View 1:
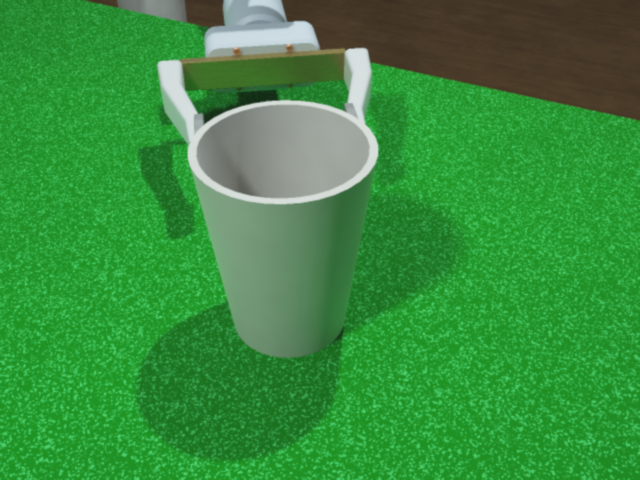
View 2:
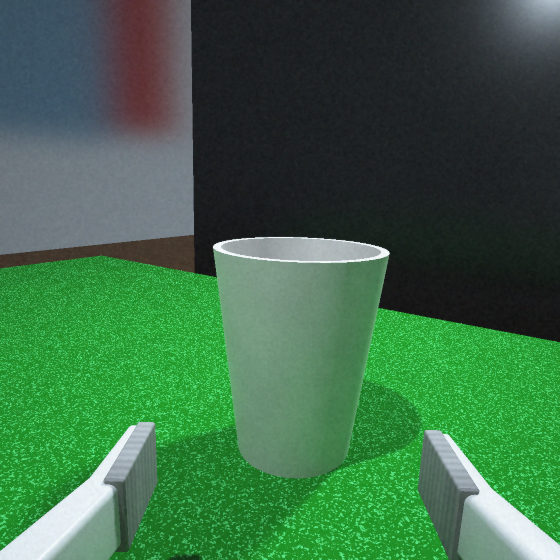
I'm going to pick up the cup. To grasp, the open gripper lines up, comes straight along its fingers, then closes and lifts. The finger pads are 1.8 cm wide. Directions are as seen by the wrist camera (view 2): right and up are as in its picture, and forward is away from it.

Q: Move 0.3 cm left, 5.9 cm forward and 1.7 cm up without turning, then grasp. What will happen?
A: It slips out as the fingers close.

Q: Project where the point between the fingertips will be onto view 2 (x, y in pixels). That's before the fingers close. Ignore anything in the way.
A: (279, 363)

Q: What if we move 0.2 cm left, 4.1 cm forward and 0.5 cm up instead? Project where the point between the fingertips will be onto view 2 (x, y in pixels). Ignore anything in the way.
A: (282, 401)

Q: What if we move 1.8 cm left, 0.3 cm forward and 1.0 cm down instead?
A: (229, 485)
